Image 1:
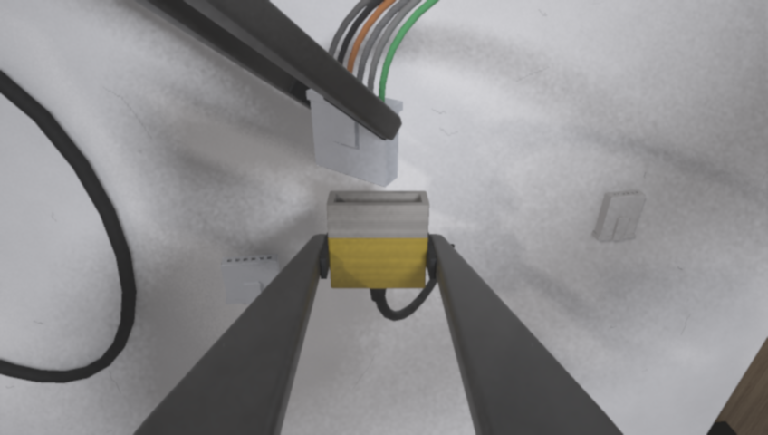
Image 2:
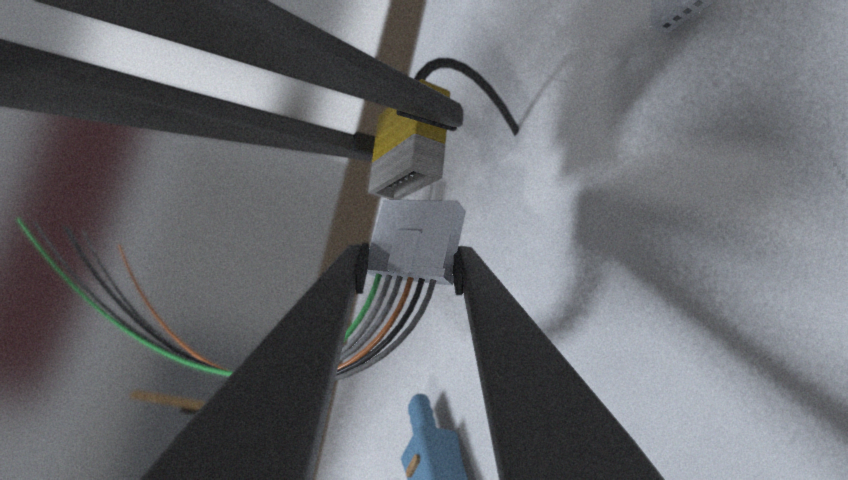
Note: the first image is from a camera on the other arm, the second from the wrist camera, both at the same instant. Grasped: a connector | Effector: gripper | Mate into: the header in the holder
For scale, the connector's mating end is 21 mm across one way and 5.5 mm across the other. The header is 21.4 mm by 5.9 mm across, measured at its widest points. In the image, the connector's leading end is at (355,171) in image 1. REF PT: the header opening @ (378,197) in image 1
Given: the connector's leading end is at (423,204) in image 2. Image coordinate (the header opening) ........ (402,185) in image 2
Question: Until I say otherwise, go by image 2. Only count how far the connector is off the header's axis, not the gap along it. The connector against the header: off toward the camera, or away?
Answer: toward the camera
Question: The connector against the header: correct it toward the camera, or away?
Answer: away
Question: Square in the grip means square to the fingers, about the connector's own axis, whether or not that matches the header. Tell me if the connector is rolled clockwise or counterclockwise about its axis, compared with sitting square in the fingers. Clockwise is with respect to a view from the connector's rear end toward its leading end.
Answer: Counterclockwise
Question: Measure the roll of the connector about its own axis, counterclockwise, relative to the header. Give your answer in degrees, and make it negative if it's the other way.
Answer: -33
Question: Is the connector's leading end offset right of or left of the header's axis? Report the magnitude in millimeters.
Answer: 6 mm right
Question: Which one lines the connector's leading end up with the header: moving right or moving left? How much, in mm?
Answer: 6 mm left
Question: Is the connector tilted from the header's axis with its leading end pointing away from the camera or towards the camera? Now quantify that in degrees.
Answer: 4° away
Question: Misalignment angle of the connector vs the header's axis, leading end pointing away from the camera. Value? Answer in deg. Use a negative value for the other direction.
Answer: 4
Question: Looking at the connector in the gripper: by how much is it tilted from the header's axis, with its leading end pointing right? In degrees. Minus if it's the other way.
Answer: 8
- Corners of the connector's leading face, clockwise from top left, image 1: (316,165), (329,157), (397,178), (385,188)
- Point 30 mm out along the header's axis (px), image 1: (378,71)
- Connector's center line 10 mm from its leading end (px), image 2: (414,240)
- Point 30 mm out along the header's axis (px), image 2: (389,300)
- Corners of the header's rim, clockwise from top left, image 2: (374,193), (413,171), (434,177), (393,198)
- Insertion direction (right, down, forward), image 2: [0.10, -0.96, 0.26]
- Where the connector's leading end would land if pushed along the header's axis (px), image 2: (426,184)
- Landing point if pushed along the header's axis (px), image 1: (356,192)
